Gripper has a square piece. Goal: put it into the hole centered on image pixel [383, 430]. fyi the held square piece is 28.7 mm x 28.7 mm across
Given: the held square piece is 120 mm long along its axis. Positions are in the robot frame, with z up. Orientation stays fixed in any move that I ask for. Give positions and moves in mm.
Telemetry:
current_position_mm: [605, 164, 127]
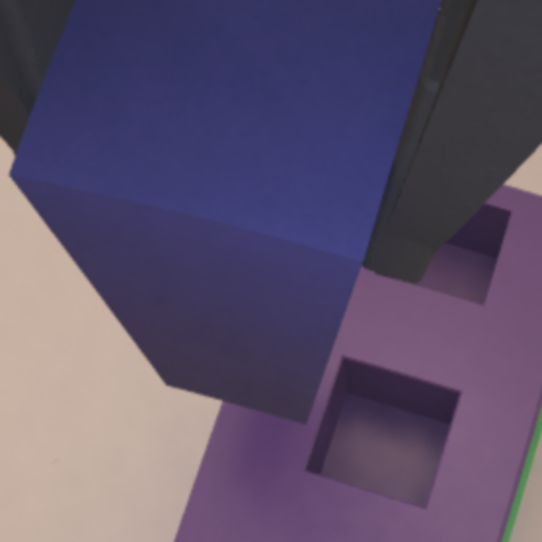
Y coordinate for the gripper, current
164 mm
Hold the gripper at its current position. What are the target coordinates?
[605, 164, 127]
